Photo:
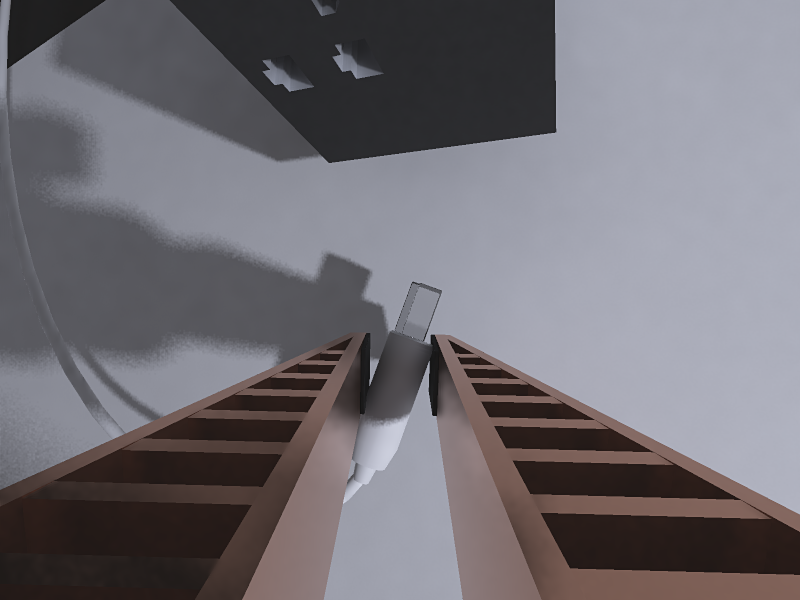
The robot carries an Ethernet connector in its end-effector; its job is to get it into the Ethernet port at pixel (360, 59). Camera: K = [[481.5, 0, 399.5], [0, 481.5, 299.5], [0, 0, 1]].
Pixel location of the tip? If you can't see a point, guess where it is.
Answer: (430, 288)
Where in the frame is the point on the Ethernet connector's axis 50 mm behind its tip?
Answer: (369, 454)
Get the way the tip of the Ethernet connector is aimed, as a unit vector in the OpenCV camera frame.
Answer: [0.34, -0.94, 0.06]
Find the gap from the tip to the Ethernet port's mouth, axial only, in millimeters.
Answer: 44.8 mm
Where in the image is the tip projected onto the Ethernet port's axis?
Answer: (351, 247)
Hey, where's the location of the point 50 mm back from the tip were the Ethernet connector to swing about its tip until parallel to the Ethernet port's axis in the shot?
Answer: (427, 470)
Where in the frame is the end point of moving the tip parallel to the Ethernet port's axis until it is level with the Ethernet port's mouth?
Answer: (432, 145)
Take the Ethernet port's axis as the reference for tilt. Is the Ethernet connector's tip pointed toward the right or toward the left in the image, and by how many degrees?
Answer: Toward the right, 19°
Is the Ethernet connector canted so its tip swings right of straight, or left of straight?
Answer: Right
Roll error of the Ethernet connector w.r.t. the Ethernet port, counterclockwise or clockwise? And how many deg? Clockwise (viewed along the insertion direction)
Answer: clockwise, 18 degrees
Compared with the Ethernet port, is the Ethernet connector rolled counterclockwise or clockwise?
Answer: clockwise
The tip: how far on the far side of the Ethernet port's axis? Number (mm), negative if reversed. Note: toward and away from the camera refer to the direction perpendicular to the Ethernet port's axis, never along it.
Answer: 37.4
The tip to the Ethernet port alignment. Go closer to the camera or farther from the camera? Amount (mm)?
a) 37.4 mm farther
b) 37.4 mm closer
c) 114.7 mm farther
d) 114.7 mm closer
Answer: b
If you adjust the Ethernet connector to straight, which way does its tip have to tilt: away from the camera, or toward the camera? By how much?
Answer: Away from the camera, 8 degrees
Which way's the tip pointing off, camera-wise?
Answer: Toward the camera.
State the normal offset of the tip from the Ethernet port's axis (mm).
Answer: 42.2 mm
